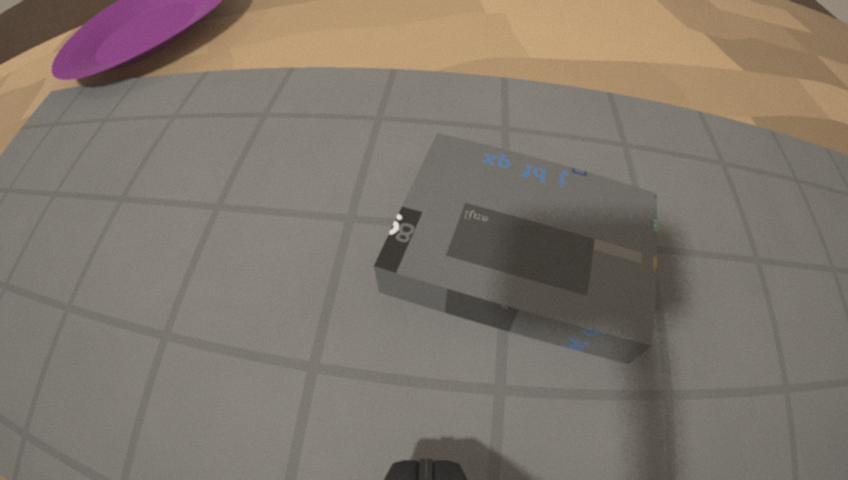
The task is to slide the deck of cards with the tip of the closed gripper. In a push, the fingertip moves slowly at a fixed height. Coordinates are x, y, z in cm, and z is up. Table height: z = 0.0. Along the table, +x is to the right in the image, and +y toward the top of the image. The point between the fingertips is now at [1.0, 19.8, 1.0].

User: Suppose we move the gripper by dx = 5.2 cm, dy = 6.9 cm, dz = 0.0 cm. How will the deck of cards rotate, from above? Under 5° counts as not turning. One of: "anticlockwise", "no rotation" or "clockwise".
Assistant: anticlockwise
